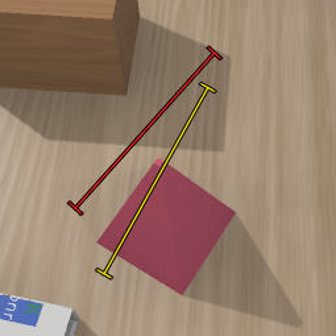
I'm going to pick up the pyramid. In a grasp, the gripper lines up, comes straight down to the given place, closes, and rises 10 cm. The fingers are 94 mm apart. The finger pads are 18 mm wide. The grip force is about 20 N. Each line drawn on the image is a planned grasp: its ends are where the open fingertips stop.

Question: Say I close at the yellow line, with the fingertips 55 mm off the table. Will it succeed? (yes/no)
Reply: yes
